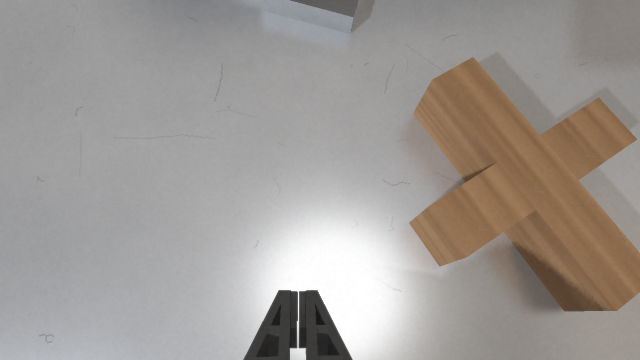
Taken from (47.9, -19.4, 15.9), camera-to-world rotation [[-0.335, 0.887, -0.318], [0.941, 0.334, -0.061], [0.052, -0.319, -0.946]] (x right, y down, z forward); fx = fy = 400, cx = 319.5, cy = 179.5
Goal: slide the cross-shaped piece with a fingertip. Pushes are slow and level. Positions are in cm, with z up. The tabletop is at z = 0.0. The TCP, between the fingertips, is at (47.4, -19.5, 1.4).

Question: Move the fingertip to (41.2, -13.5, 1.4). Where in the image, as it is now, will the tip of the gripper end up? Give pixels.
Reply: (501, 198)

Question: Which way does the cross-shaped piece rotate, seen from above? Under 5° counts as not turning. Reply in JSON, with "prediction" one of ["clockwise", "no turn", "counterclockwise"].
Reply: {"prediction": "no turn"}

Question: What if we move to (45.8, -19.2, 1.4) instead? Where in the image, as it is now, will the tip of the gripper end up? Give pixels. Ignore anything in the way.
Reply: (324, 258)

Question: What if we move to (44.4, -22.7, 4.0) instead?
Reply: (238, 167)

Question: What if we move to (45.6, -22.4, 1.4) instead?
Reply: (242, 223)
